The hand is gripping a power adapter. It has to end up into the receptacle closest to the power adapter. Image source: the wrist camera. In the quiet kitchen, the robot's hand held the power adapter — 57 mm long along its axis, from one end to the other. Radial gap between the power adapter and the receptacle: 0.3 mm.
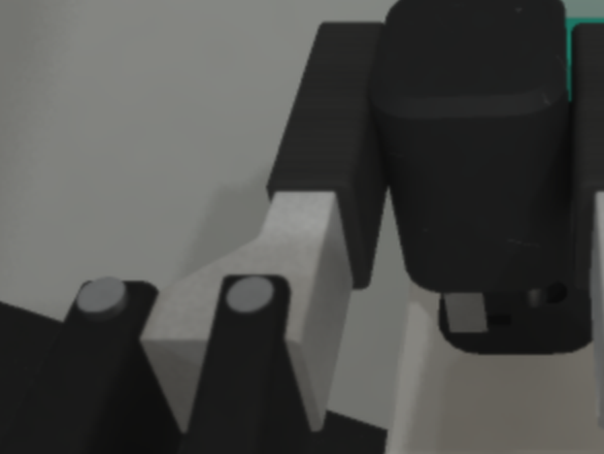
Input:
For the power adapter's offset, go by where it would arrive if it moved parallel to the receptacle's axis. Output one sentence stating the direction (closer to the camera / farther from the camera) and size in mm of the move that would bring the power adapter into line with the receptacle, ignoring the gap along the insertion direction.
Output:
Move it 5 mm farther from the camera.
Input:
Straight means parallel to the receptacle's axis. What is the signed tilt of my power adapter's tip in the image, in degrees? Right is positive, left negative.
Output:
3°
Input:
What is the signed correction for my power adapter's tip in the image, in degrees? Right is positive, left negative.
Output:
-3°
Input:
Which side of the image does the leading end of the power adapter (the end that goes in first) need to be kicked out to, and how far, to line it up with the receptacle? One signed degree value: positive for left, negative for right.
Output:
3°
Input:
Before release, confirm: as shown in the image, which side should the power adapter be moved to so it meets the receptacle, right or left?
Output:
Right
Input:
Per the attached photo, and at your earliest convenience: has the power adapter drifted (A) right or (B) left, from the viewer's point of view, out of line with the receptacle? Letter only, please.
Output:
B
